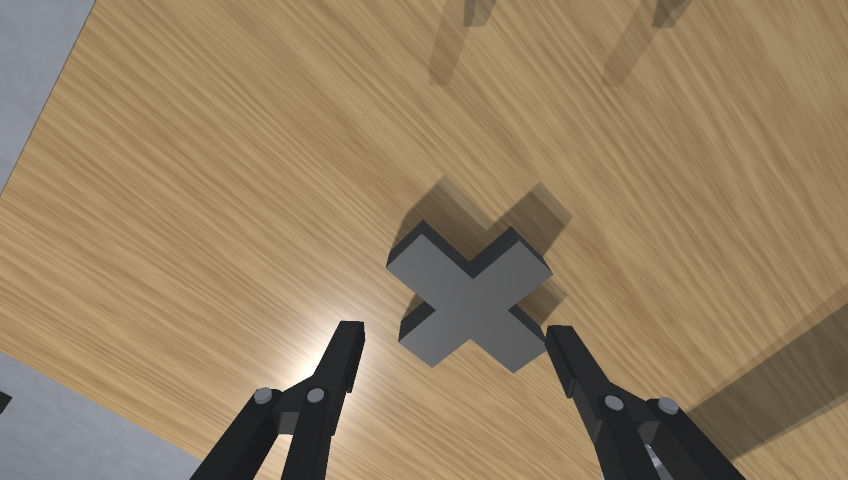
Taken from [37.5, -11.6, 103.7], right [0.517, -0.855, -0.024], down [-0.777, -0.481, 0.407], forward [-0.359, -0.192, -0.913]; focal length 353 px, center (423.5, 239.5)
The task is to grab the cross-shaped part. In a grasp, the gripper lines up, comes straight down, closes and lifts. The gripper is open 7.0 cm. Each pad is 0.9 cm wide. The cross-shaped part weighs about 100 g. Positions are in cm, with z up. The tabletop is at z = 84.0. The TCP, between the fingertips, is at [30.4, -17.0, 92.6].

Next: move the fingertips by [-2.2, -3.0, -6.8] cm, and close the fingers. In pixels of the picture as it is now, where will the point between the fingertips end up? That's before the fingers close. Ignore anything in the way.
[470, 306]

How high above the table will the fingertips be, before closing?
1.8 cm

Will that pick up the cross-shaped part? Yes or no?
Yes

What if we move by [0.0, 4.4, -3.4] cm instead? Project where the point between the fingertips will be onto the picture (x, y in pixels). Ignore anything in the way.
[369, 242]

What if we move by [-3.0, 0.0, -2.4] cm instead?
[417, 344]

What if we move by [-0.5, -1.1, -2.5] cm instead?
[466, 314]

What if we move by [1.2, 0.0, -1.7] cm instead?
[468, 287]

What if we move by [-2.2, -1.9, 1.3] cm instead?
[466, 415]

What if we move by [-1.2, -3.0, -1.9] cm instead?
[491, 351]

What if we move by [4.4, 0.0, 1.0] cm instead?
[533, 258]

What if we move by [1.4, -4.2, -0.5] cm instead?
[558, 345]
